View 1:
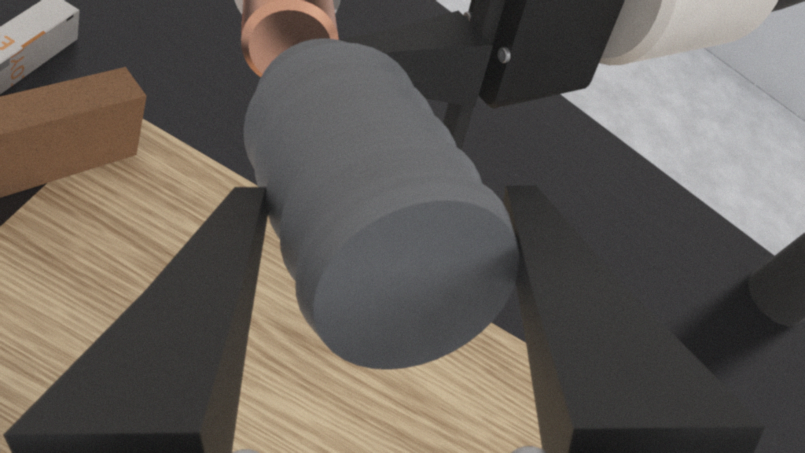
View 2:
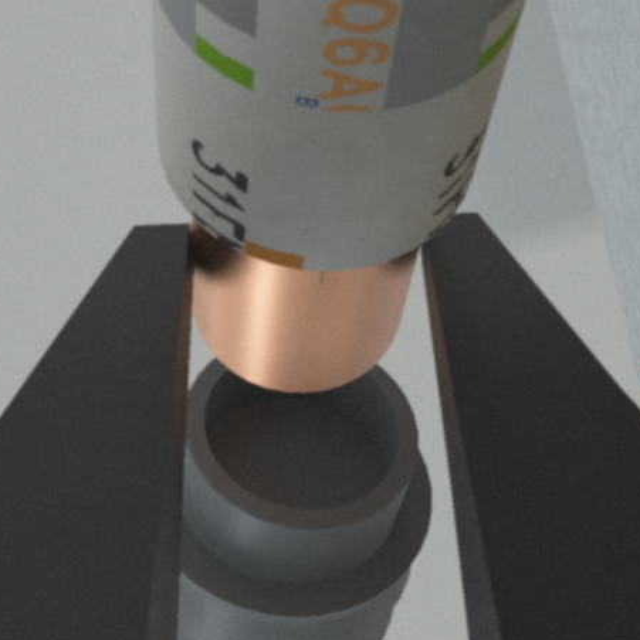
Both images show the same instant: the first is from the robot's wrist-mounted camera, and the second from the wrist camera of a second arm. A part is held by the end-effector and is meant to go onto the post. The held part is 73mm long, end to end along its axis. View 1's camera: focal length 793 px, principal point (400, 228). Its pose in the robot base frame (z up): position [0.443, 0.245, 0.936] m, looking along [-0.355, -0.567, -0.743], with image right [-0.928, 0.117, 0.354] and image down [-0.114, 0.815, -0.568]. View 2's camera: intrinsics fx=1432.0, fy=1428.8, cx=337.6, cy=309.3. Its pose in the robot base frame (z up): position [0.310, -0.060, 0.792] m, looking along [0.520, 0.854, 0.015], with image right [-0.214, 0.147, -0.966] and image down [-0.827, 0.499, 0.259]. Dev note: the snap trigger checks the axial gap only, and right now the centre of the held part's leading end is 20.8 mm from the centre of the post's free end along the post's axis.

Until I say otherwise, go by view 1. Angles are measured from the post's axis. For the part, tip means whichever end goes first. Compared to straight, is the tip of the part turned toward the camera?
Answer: No
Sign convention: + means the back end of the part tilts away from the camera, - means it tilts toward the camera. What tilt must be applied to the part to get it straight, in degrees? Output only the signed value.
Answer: +3.9
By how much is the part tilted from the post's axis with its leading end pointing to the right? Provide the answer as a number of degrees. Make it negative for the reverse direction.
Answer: -11.2
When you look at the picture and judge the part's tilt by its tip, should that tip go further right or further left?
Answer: The tip should go further right.
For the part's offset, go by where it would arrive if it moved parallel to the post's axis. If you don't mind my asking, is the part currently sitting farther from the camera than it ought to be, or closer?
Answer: farther
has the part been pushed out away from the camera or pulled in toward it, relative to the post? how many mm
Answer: pushed out away from the camera, 3 mm
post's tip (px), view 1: (290, 48)
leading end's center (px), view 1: (319, 99)
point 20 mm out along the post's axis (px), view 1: (292, 88)
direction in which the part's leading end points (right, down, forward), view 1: [-0.32, -0.58, 0.75]
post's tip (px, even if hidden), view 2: (296, 305)
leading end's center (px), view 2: (302, 425)
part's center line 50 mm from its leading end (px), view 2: (255, 605)
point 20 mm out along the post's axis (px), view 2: (287, 378)
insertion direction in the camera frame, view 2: [0.09, -0.48, -0.87]
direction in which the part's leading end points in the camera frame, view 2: [0.17, -0.63, -0.76]
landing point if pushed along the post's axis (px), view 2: (313, 353)
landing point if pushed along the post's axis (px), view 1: (315, 56)
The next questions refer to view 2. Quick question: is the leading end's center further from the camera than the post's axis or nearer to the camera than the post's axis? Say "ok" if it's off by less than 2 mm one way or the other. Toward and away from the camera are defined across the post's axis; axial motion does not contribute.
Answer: nearer
